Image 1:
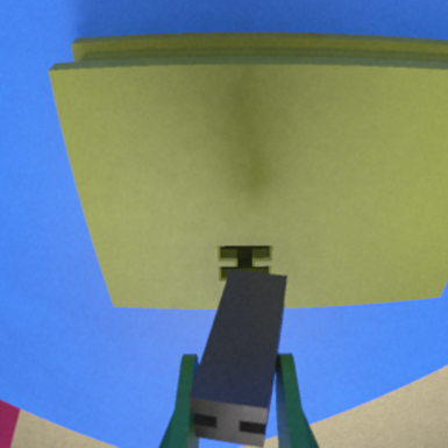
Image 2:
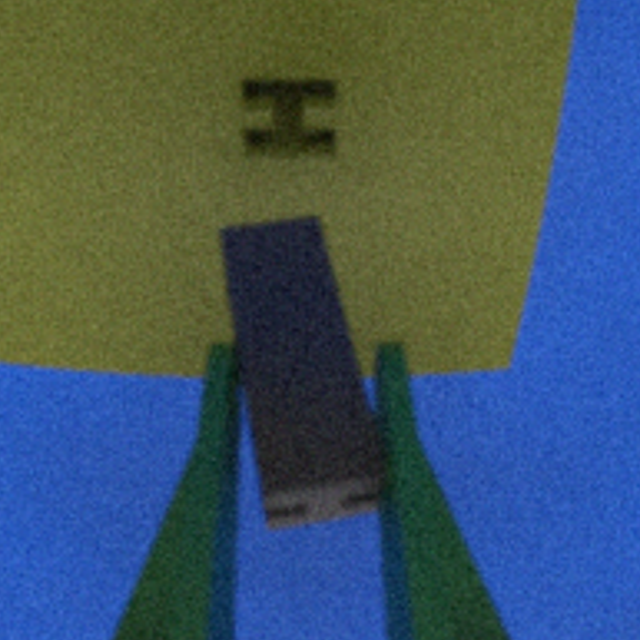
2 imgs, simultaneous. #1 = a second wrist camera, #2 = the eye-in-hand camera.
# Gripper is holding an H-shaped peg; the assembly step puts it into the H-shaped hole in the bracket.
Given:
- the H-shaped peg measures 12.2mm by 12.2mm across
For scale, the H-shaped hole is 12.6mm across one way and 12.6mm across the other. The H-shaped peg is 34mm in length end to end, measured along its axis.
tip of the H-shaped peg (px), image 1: [257, 294]
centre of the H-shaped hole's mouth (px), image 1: [244, 263]
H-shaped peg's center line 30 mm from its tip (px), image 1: [232, 404]
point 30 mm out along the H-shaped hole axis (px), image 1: [247, 367]
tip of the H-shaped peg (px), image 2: [270, 251]
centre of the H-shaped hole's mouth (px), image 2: [288, 122]
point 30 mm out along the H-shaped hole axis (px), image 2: [285, 268]
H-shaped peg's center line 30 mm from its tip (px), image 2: [317, 470]
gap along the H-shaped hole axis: 16.8 mm
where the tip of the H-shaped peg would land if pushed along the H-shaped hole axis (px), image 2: [273, 175]
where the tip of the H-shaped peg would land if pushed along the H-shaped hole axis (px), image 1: [254, 239]
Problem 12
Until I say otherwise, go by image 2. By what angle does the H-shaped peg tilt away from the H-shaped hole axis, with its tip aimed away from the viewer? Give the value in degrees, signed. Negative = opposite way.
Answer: -12
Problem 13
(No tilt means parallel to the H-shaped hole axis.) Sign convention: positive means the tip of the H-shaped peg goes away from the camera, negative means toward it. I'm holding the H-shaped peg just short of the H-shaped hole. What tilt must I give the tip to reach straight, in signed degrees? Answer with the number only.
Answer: 12
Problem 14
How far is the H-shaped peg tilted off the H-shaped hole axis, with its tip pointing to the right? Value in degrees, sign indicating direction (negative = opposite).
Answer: -11
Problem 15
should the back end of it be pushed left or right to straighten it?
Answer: left
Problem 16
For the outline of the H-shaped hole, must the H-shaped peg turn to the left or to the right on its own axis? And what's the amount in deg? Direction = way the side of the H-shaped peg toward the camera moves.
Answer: 0 degrees
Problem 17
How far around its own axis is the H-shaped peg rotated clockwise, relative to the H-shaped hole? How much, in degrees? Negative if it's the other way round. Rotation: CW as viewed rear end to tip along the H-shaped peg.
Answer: 0
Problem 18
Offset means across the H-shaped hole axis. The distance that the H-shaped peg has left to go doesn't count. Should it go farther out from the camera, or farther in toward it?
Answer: Farther in toward the camera, 9.1 mm.
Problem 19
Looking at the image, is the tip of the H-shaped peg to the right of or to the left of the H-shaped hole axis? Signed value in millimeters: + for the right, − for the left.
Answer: -1.8
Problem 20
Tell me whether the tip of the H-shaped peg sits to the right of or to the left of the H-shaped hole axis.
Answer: left
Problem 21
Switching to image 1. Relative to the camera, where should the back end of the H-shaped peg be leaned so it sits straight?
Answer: Away from the camera
